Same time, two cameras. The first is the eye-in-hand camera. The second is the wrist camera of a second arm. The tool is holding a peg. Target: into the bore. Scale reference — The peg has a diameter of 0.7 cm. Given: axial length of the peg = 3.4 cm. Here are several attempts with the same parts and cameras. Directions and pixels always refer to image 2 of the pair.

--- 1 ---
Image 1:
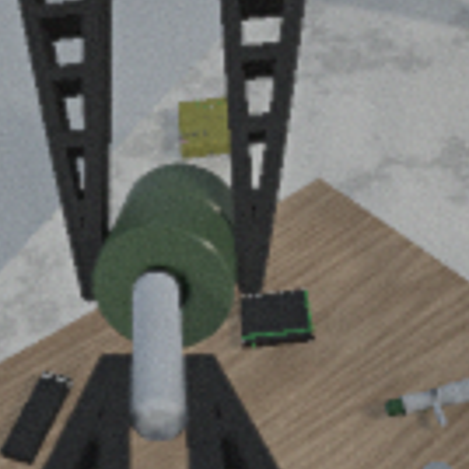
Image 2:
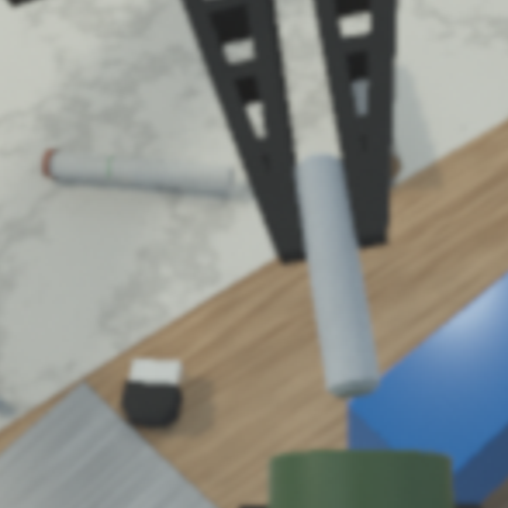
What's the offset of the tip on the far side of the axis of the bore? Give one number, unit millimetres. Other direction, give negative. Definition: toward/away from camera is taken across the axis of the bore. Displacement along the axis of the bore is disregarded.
-5.0

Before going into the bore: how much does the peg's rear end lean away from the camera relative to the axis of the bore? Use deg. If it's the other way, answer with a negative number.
+2

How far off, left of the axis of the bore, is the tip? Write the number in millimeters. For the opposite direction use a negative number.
+0.7
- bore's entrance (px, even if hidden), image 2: [360, 458]
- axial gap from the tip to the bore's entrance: 8.0 mm

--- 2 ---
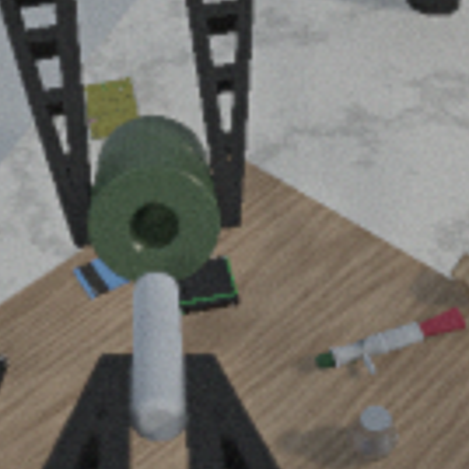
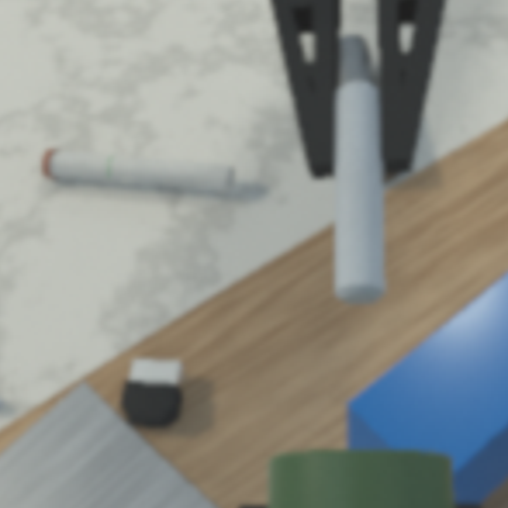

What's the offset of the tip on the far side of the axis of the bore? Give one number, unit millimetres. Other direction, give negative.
0.0

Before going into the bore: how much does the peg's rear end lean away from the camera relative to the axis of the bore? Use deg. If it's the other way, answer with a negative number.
0

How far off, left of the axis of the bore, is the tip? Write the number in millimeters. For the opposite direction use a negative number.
0.0
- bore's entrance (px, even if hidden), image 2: [360, 458]
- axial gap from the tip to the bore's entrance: 22.3 mm

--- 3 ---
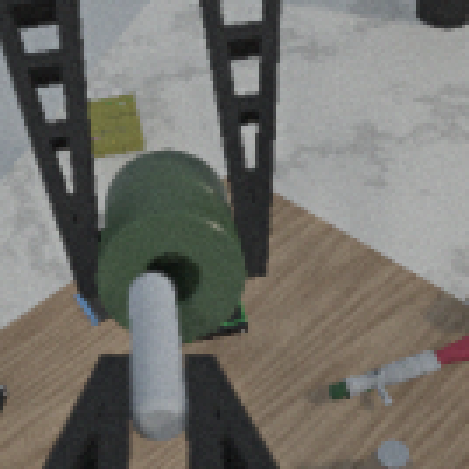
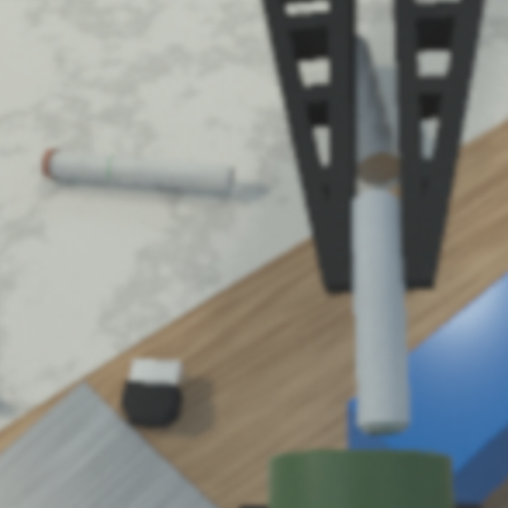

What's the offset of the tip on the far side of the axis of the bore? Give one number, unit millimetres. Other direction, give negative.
-0.7

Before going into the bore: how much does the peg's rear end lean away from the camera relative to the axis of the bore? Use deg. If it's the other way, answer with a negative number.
0

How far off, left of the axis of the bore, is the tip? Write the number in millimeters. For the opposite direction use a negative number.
-3.2
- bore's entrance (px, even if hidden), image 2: [360, 458]
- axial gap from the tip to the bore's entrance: 3.4 mm

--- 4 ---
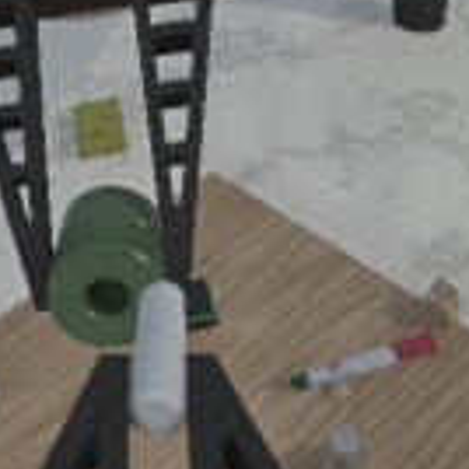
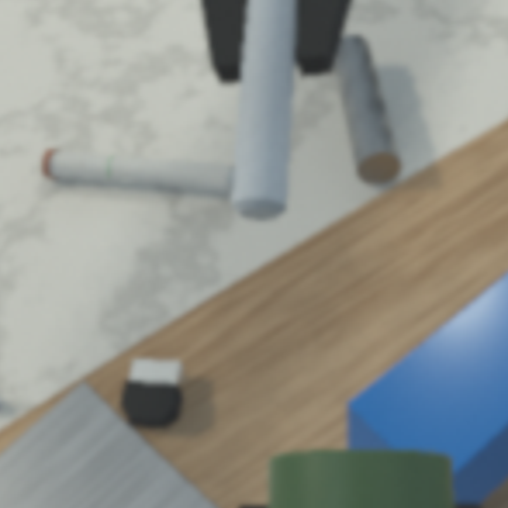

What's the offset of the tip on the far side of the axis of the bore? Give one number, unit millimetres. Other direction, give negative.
-15.0

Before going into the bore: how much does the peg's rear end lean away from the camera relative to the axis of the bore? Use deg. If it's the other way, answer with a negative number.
-6

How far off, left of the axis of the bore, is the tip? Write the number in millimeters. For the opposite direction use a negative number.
+13.5
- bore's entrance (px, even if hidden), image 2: [360, 458]
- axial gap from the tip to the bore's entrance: 28.5 mm

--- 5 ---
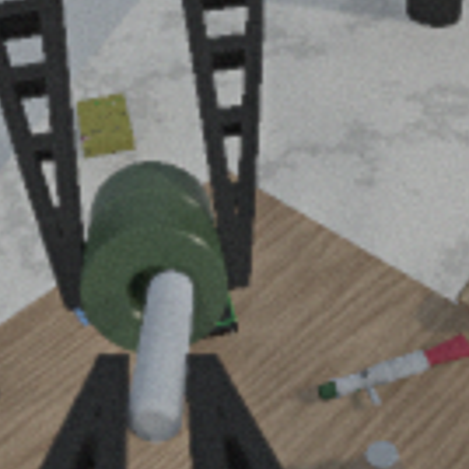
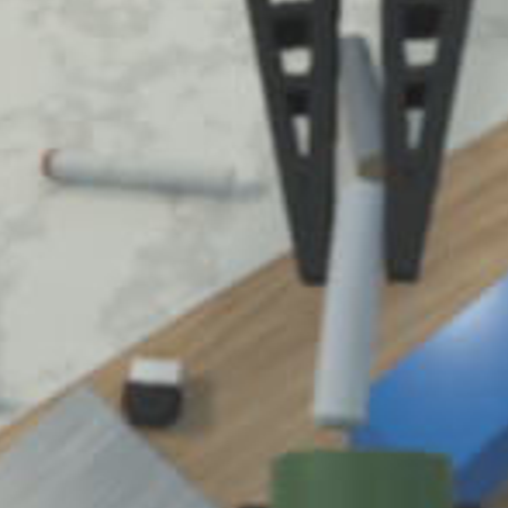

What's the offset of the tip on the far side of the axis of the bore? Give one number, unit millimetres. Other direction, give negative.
-3.0

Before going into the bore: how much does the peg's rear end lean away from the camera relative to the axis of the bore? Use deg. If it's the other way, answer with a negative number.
0

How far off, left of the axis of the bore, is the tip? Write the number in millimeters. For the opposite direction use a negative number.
+3.1
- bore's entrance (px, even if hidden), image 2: [360, 458]
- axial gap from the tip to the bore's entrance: 3.8 mm

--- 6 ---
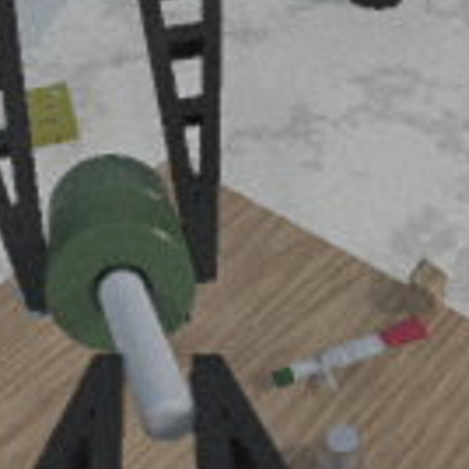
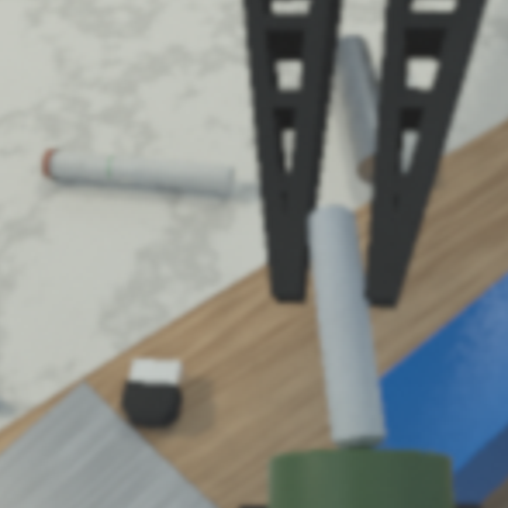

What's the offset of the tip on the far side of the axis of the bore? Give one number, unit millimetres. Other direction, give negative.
-1.7

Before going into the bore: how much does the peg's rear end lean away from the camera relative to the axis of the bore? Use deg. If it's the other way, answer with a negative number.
+2

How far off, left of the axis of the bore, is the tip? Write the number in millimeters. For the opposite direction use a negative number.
0.0
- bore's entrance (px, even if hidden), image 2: [360, 458]
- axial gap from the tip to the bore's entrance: 1.3 mm
